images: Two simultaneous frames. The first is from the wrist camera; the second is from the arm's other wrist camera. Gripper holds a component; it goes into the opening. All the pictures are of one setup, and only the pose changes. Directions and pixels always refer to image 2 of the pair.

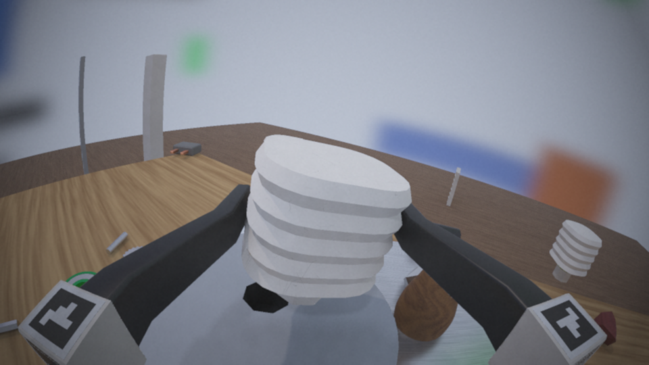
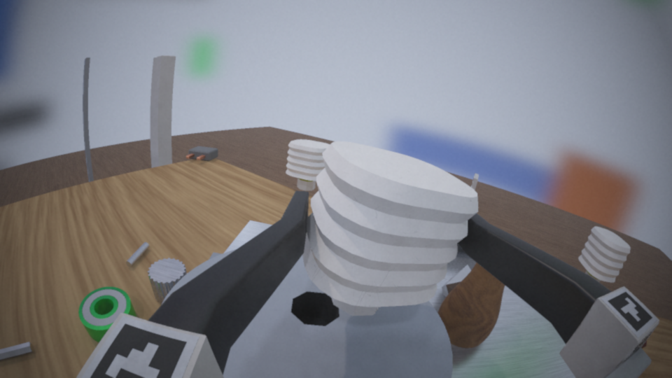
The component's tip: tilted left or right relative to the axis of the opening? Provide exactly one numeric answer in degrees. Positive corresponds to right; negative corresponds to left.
-7

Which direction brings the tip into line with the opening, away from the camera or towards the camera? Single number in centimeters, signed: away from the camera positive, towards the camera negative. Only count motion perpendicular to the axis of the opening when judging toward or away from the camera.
0.5

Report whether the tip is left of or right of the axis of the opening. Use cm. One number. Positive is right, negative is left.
1.7

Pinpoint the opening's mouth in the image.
(315, 307)

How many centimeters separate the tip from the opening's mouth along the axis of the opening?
1.7 cm

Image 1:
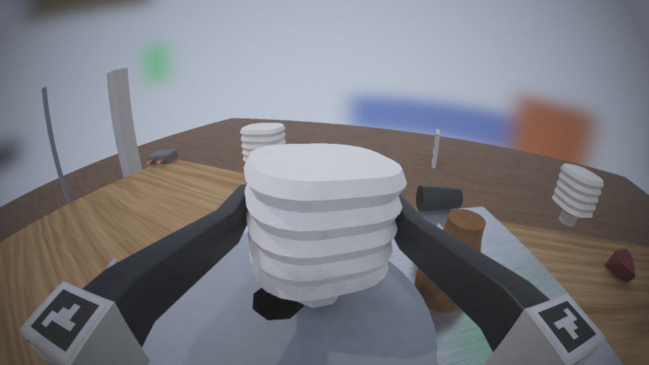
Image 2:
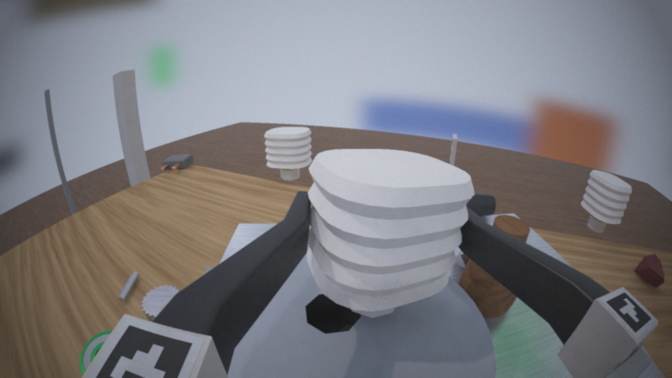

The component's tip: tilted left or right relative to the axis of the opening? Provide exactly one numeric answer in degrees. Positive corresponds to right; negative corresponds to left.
-3

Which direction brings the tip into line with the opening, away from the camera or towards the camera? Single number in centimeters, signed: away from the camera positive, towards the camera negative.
-0.5

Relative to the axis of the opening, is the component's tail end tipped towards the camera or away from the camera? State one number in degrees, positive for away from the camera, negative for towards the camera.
4

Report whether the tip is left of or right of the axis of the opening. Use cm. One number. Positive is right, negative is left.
1.6

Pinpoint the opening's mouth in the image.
(332, 311)

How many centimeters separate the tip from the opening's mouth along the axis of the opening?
0.4 cm

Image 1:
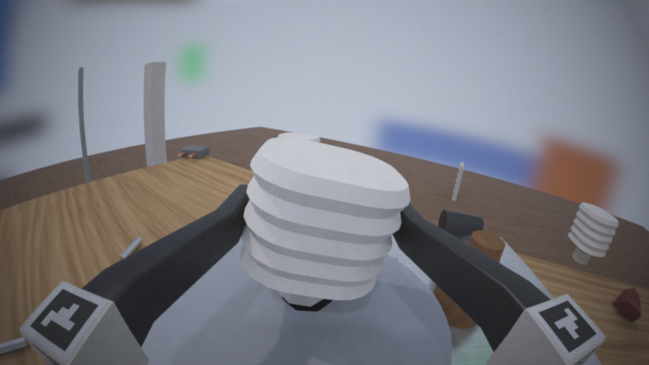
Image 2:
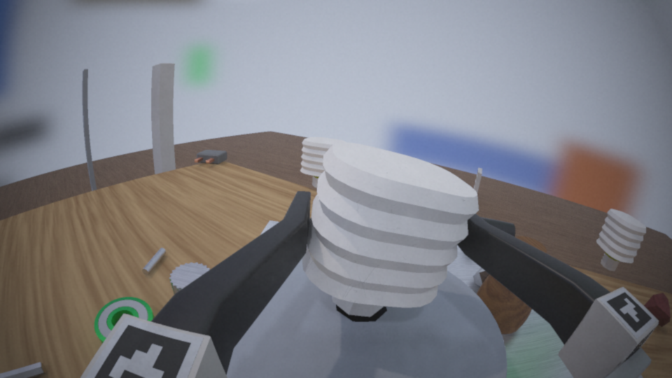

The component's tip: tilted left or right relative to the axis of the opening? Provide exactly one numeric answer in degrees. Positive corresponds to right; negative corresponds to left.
-8

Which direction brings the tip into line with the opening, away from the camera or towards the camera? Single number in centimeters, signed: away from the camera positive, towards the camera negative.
0.4

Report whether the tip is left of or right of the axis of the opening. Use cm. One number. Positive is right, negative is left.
-0.2

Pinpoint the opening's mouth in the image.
(361, 303)

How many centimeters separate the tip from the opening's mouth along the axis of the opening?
0.7 cm
